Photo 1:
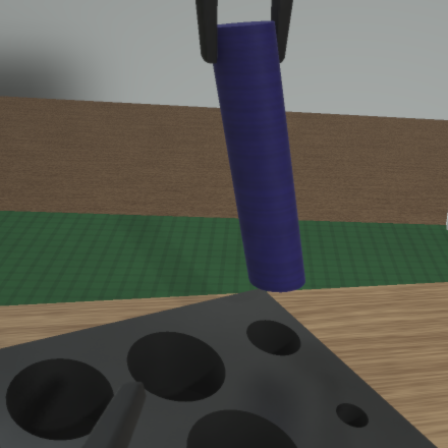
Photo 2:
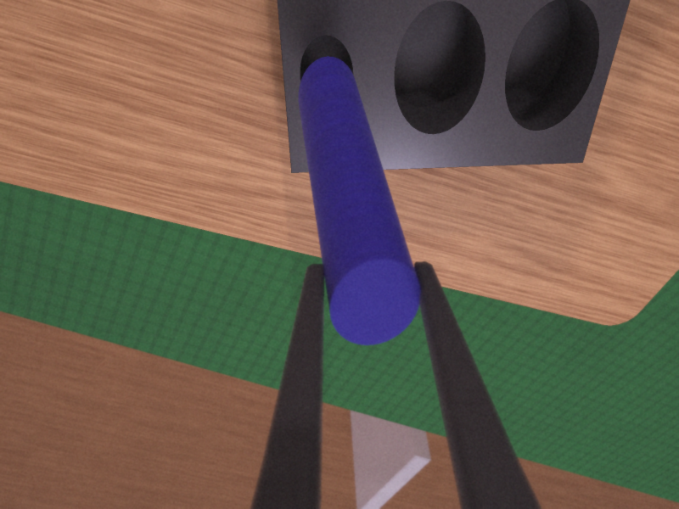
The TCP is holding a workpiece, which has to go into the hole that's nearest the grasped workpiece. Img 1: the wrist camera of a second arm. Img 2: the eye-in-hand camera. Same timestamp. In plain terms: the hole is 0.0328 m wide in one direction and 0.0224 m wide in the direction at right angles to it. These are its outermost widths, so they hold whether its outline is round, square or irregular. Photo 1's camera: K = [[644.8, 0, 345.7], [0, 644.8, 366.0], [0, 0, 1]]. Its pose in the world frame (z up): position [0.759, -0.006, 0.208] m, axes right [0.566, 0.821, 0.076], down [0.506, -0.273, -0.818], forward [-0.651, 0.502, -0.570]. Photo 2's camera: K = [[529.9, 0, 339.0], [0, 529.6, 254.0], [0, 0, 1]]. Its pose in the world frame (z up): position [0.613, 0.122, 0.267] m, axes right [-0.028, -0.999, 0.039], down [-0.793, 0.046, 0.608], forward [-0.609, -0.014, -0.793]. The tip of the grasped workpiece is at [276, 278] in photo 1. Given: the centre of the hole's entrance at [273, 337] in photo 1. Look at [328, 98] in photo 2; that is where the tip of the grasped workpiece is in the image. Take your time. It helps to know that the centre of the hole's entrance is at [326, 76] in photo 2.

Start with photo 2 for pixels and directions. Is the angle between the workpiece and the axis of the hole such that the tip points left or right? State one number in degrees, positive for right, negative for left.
-5
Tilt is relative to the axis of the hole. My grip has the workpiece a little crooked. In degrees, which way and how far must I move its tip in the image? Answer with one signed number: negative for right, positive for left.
-5°
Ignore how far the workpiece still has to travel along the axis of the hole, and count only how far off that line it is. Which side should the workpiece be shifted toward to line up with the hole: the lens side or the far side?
the far side
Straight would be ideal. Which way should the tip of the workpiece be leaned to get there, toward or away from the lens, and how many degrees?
Away from the lens, 8°
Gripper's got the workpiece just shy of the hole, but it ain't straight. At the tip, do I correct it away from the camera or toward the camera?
Away
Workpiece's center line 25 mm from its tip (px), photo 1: [268, 223]
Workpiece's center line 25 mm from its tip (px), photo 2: [336, 136]
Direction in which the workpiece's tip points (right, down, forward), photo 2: [-0.13, -0.71, 0.69]
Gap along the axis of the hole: 31.3 mm
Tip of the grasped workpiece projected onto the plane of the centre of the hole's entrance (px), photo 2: [326, 70]
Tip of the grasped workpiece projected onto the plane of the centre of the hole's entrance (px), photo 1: [275, 339]
